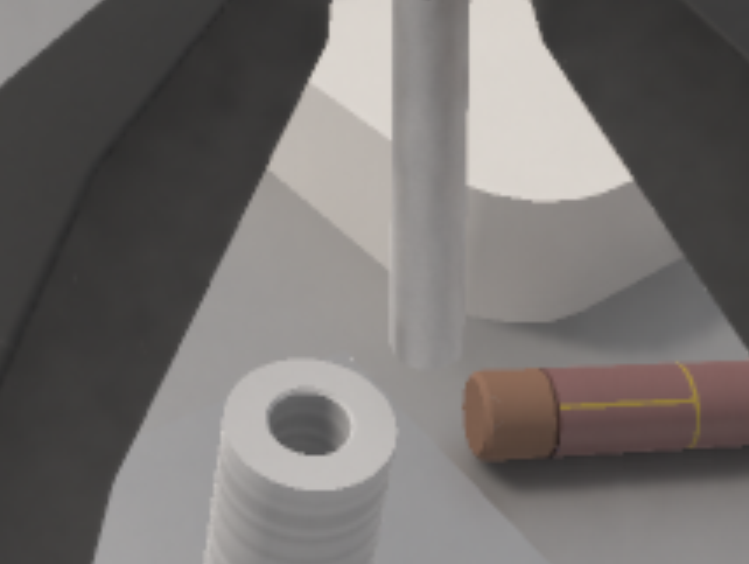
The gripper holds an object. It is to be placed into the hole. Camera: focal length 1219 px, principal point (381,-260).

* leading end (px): (427,344)
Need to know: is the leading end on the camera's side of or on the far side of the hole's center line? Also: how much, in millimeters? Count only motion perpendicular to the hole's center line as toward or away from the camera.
2 mm to the far side
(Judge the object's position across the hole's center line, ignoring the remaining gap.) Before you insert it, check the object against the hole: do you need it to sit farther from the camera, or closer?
Closer
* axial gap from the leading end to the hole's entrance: 12 mm
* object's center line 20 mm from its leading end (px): (428,196)
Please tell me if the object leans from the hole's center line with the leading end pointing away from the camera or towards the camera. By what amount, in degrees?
1.5° away
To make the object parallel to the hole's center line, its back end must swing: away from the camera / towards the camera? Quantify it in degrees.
1.5° away
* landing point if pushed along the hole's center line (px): (413,430)
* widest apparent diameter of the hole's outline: 83 px
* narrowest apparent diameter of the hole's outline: 61 px
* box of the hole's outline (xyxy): [269, 390, 351, 452]
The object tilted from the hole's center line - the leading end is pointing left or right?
right
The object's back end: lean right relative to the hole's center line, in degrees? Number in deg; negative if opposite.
-7.9
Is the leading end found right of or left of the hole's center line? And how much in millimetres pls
13 mm right
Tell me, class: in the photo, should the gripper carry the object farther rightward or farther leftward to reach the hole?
It should carry it farther leftward.
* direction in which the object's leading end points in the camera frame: [0.00, 0.98, 0.21]
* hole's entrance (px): (310,420)
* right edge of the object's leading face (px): (464,346)
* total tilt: 8.1°
